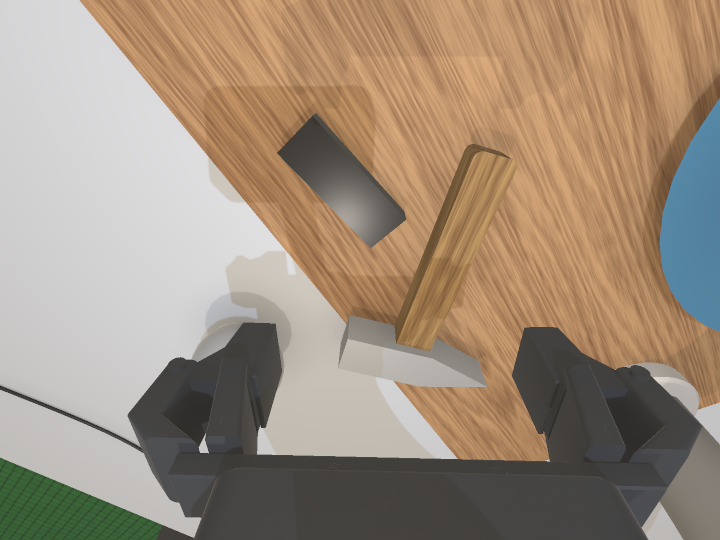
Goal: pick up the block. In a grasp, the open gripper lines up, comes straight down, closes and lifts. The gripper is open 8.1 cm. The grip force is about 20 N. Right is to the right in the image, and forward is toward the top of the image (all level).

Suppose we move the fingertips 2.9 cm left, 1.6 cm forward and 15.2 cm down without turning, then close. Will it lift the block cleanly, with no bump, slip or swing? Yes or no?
Yes
